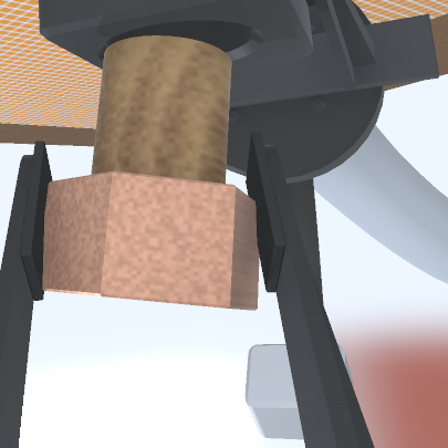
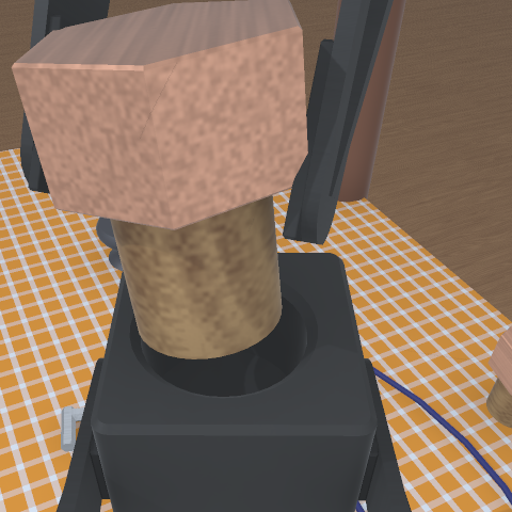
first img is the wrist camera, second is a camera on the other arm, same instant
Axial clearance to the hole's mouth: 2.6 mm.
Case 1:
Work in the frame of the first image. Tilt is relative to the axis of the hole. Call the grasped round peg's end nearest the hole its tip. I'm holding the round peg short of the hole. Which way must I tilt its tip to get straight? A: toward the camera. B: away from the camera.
A

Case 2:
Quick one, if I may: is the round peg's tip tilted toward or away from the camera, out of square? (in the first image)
Away

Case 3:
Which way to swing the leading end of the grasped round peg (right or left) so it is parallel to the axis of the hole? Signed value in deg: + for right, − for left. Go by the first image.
-8
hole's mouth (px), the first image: x=180, y=49
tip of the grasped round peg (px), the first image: x=167, y=61
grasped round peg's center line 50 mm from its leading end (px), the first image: x=149, y=281
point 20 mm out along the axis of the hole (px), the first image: x=187, y=133
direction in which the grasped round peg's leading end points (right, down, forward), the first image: [0.09, -0.96, 0.27]
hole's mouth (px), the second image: x=223, y=325
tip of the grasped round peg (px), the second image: x=209, y=312
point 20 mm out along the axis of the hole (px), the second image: x=222, y=246
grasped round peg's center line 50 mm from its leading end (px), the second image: x=166, y=55
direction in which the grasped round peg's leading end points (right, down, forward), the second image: [0.12, 0.81, 0.58]
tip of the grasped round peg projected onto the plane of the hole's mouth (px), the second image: x=209, y=322
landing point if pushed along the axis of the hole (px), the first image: x=166, y=50

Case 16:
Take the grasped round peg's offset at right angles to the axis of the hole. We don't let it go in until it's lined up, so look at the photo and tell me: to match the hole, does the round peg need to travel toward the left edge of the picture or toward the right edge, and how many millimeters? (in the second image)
Toward the right edge, 2.9 mm

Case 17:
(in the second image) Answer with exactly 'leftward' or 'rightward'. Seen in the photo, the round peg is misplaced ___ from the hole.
leftward
